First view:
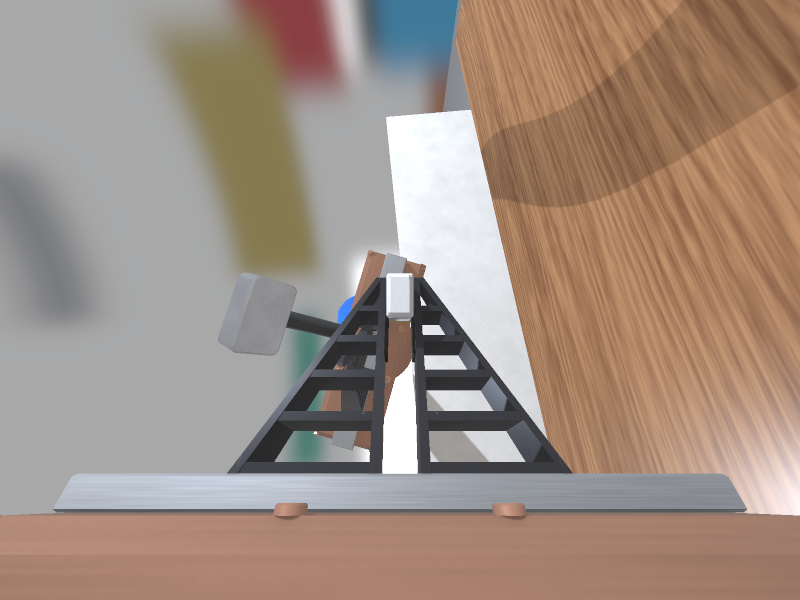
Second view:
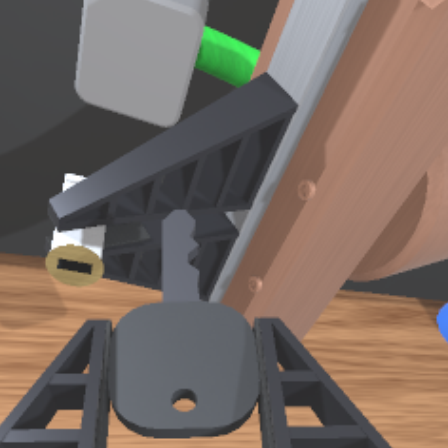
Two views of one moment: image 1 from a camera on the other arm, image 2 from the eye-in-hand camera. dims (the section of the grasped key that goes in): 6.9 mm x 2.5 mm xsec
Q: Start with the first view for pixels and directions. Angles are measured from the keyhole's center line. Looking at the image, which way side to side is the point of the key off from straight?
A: Left
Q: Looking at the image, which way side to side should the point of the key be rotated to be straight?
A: Right
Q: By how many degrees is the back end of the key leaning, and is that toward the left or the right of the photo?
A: 3.3°, toward the right.
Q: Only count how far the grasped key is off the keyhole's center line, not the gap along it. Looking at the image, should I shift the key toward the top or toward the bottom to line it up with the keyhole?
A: Shift it toward the top of the image.
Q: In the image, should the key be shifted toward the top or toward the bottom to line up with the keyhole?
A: Toward the top
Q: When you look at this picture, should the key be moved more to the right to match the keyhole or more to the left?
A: right
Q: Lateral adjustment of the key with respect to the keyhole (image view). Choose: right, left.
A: Right
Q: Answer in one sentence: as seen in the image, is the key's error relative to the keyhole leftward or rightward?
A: Its error is leftward.
